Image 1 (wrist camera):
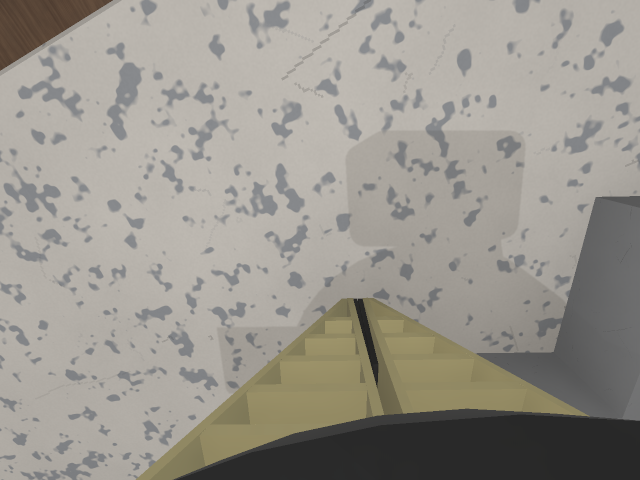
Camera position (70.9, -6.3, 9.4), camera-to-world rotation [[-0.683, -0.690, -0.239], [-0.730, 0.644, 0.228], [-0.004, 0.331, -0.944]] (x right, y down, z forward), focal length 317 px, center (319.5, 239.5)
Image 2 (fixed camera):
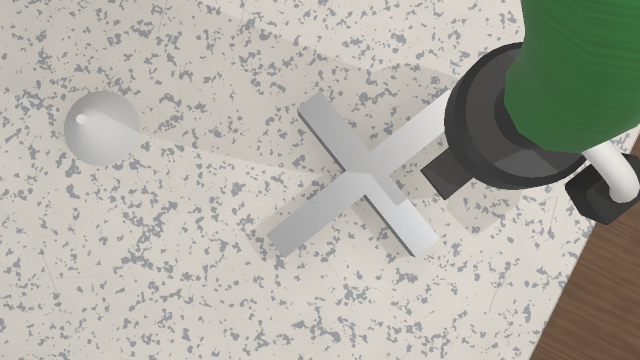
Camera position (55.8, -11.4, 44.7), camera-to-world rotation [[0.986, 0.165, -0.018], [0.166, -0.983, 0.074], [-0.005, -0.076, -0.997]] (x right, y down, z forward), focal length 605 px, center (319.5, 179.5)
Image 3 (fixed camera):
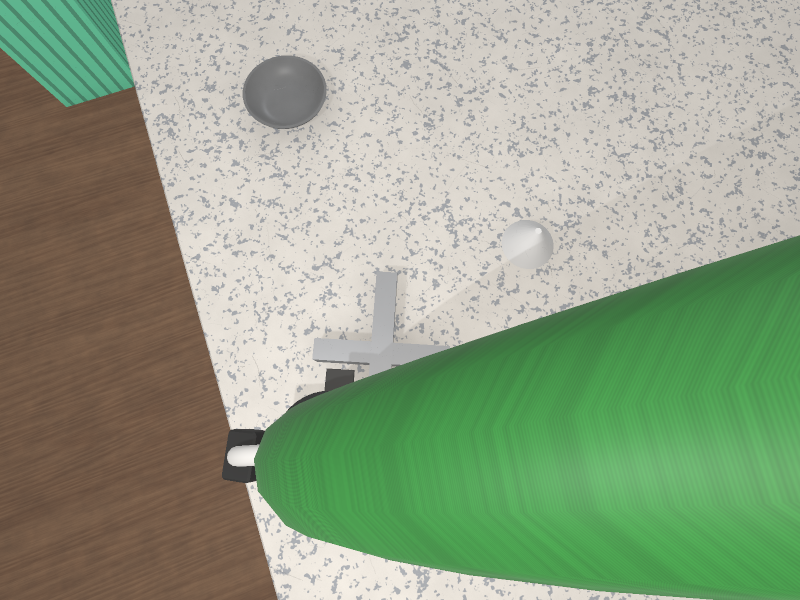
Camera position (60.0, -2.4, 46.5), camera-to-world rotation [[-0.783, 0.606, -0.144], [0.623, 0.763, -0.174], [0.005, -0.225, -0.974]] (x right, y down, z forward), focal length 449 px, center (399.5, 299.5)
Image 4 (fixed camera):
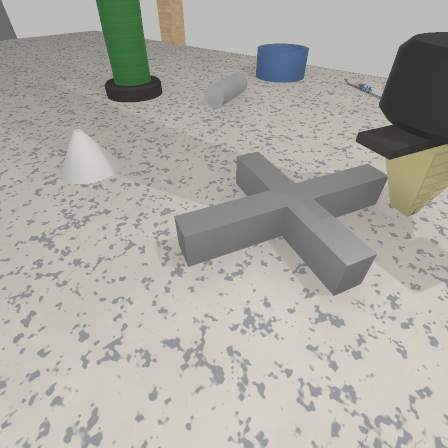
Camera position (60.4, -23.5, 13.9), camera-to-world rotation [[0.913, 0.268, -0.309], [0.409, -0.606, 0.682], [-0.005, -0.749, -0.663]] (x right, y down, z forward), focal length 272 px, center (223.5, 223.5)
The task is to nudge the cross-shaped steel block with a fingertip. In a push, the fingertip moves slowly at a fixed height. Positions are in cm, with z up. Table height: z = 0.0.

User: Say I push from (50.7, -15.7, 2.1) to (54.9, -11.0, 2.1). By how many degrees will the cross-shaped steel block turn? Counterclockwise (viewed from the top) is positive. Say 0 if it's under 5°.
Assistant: 0
